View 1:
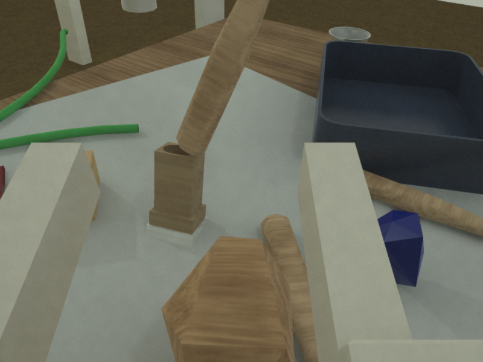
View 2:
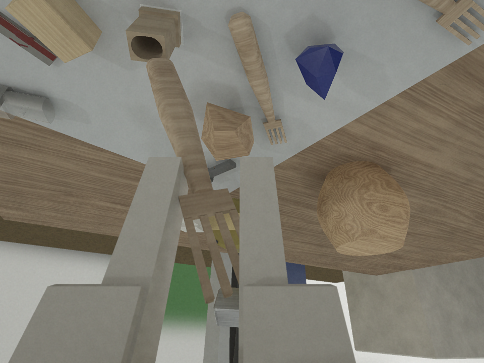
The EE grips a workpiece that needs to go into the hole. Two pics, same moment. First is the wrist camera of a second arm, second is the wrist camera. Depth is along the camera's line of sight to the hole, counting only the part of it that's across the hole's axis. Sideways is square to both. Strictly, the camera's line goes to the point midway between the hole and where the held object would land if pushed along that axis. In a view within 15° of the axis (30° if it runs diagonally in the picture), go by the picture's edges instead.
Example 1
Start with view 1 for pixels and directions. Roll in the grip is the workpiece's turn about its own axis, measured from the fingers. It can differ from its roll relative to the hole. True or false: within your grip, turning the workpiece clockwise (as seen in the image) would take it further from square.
True
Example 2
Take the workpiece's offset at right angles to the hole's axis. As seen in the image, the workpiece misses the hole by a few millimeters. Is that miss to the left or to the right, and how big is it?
To the right, 4.3 mm
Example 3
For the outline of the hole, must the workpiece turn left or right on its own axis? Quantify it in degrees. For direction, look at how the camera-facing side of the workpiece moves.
2.4° right
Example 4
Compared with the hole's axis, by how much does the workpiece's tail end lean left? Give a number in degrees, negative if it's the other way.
-18.7
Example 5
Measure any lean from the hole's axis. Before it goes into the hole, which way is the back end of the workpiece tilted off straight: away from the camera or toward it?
The back end is tilted 8.2° toward the camera.
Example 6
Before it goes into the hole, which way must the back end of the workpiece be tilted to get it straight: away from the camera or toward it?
The back end must be tilted 8.2° away from the camera.
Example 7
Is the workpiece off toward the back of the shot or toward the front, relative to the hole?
Toward the front
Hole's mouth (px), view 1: [180, 149]
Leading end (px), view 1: [188, 149]
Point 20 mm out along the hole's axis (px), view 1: [181, 114]
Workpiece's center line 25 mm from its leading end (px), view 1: [206, 108]
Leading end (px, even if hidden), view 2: [159, 64]
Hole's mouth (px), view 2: [147, 48]
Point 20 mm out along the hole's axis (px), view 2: [138, 61]
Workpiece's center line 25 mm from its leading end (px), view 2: [166, 83]
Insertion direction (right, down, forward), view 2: [0.00, -0.73, 0.69]
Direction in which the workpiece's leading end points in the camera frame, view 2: [-0.34, -0.71, 0.61]
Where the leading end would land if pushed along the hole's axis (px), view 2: [160, 62]
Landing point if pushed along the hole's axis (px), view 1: [188, 156]
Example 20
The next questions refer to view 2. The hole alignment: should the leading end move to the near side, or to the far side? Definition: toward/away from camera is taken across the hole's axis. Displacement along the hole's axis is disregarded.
Near side
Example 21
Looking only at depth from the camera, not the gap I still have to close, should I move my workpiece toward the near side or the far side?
Toward the near side.
